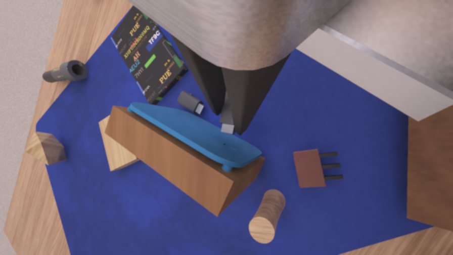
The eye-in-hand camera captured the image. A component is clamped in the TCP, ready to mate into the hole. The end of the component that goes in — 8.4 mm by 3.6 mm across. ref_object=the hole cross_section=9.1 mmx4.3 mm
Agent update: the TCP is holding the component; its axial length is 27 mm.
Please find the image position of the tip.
(227, 133)
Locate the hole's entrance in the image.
(229, 147)
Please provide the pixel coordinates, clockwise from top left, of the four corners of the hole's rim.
(222, 144), (225, 143), (237, 150), (234, 150)
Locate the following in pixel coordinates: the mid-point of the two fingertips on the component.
(229, 121)
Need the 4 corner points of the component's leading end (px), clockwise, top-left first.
(221, 131), (232, 133), (234, 134), (223, 132)
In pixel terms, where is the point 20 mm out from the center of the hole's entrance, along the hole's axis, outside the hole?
(242, 118)
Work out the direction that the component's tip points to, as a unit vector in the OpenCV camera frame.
[-0.21, 0.97, -0.07]
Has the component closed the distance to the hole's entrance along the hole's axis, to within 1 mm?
No
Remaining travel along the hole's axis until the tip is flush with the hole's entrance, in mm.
7 mm
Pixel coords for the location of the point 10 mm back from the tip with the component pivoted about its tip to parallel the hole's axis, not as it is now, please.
(233, 118)
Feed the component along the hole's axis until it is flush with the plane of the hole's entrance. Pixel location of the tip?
(223, 143)
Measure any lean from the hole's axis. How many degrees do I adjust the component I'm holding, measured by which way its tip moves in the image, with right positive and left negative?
-12°
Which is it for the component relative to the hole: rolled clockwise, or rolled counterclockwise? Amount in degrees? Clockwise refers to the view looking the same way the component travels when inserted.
Hard to tell from this view: somewhere between 16 degrees clockwise and 20 degrees counterclockwise. A closer look or another angle would help.
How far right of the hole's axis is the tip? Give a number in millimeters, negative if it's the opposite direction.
-5
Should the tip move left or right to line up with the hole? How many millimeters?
Right, 5 mm
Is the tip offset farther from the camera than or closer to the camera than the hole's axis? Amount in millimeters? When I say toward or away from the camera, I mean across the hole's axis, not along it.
Unclear from this view: probably between 8 mm closer and 4 mm farther. I'd look again from closer, or from another side.
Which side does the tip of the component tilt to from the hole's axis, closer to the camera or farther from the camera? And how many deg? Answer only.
Closer, 12 degrees
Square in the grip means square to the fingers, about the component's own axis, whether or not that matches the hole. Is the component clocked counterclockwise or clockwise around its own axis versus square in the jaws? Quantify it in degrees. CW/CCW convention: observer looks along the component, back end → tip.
Unclear from this view: somewhere between 25 degrees clockwise and 11 degrees counterclockwise. I'd look again from closer, or from another side.
